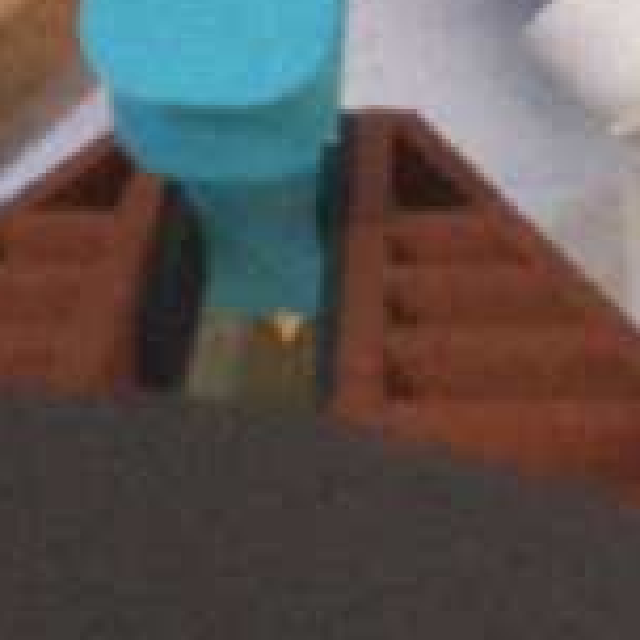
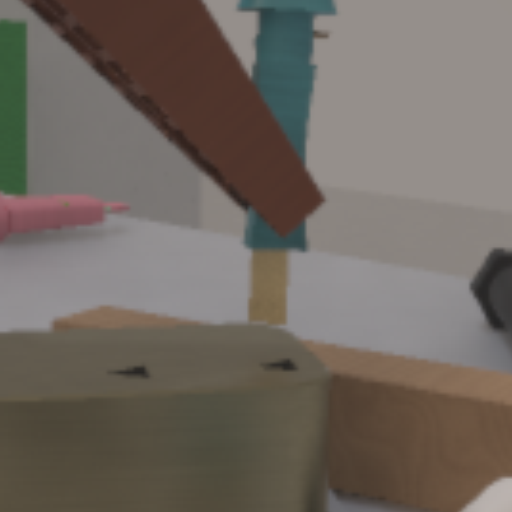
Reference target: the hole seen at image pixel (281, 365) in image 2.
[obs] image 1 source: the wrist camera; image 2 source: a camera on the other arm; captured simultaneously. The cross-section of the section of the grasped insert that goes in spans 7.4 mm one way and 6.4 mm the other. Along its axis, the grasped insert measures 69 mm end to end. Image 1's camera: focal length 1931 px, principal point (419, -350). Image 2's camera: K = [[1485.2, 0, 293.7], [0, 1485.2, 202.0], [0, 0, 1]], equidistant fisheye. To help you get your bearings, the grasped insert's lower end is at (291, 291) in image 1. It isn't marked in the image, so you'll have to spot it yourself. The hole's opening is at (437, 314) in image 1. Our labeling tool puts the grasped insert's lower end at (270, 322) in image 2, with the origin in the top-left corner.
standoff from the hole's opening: 5 mm
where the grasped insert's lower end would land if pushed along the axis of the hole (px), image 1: (289, 304)
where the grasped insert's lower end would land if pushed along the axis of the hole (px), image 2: (270, 348)
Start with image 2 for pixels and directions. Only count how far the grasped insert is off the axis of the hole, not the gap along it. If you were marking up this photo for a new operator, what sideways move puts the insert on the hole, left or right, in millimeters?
Right, 2 mm
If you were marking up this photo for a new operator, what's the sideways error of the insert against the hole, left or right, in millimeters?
Left, 2 mm
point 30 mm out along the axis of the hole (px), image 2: (284, 199)
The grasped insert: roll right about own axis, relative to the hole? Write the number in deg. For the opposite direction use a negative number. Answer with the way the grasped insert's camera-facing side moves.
-4.7
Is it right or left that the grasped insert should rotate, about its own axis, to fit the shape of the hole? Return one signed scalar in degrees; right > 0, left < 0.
4.7
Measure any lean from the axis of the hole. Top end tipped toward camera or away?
away
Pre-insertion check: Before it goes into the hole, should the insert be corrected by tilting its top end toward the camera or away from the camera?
Its top end should be tilted 5.3° toward the camera.
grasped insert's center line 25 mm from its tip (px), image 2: (277, 187)
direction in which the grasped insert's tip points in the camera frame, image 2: [-0.05, 1.00, 0.06]
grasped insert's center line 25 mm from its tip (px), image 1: (271, 195)
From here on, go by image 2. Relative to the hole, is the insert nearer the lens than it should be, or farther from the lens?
Farther
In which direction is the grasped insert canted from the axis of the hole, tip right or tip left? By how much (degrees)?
1.9° left
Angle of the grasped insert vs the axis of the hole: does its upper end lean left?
no
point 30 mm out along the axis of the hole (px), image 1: (476, 226)
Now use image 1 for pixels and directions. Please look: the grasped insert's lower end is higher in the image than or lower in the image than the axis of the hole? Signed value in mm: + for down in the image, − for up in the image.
-1
